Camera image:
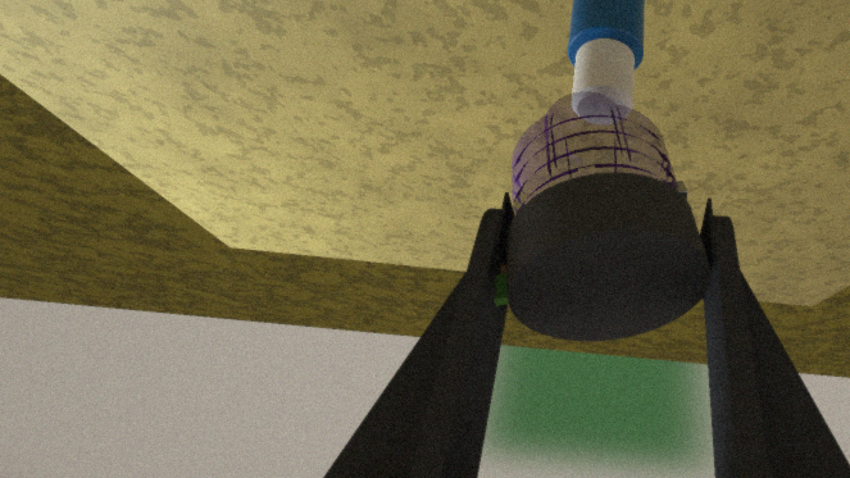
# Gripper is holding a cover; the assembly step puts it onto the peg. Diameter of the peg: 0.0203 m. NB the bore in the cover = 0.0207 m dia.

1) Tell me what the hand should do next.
Tilt the cover's back end 10 degrees left and 14 degrees away from the camera, pivoting on its leading end. Move the cover 6 mm right and 1 mm away from the camera. Then guide it straight on.

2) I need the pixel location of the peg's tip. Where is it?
(601, 110)

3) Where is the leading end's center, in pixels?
(582, 122)

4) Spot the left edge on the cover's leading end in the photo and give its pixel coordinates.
(543, 123)

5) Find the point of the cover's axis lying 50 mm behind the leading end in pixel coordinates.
(603, 249)

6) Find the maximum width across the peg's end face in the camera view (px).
50 px

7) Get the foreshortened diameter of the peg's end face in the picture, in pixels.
30 px

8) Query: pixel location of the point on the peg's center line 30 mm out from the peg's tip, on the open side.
(596, 190)

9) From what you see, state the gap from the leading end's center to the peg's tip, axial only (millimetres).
6 mm

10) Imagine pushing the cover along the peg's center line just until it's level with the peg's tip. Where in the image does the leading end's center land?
(583, 107)

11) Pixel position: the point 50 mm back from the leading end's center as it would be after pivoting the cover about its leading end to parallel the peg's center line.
(569, 271)
